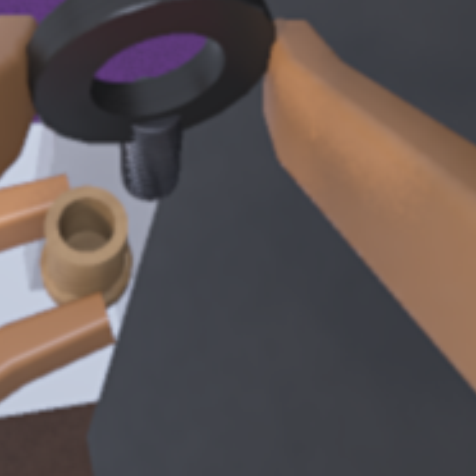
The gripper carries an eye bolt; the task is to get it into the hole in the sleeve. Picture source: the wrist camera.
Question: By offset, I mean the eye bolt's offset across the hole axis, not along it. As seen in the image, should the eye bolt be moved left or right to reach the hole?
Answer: Left
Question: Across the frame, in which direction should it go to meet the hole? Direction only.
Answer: left
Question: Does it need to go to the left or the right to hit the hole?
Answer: left
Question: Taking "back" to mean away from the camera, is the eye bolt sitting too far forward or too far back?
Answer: too far back
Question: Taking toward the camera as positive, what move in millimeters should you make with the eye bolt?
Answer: 2.0 mm
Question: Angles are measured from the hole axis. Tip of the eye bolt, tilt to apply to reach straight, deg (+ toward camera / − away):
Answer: -2.2°
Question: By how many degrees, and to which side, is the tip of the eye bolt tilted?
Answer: 2.6° to the right
